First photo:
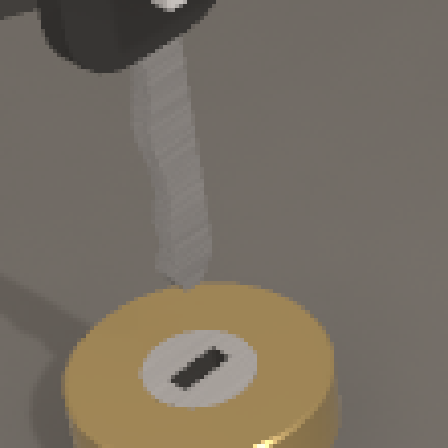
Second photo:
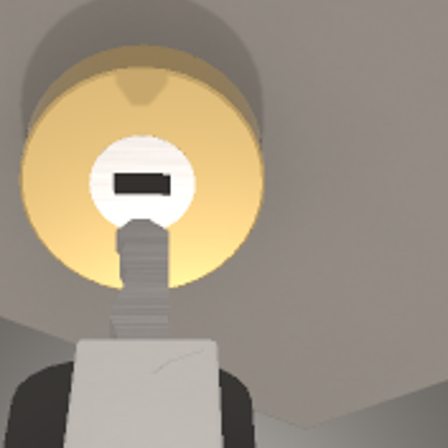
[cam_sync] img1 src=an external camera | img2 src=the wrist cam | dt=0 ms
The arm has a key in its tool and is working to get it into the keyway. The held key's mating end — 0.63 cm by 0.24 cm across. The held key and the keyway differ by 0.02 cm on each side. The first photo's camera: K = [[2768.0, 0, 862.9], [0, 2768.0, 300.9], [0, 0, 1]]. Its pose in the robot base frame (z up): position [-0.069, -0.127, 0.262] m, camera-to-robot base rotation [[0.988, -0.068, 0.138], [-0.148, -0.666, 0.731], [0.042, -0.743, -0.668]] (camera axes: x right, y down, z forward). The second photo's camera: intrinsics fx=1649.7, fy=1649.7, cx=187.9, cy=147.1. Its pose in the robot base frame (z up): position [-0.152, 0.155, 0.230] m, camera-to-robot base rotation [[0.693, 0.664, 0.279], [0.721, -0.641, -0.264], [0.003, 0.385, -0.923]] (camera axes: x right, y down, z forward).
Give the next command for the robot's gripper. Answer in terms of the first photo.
It's lined up and straight, so guide it straight in.
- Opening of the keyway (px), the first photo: (199, 368)
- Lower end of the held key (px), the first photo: (185, 282)
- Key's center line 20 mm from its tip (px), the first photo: (162, 133)
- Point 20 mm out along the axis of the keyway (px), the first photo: (176, 227)
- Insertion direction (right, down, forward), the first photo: [-0.04, 0.74, 0.67]
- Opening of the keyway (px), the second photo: (142, 184)
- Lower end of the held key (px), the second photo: (140, 229)
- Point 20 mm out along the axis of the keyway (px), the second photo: (138, 260)
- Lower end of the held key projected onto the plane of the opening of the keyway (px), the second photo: (143, 183)
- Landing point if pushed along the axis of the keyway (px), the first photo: (199, 367)
